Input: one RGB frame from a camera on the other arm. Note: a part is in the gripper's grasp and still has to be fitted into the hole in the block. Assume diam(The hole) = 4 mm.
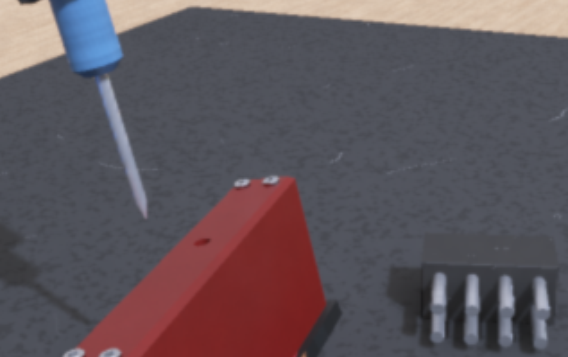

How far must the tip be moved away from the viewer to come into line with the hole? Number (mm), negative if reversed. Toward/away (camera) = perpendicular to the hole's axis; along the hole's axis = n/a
3
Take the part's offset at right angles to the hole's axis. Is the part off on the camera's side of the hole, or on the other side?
the camera's side
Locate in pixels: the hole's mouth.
(202, 242)
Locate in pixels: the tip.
(145, 218)
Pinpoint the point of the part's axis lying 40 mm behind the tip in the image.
(89, 39)
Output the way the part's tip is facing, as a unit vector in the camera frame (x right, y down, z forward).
[0.25, 0.91, 0.34]
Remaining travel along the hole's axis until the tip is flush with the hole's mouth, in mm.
10 mm
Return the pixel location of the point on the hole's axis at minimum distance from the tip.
(190, 200)
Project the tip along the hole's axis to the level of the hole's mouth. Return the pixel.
(158, 260)
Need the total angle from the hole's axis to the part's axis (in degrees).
0°
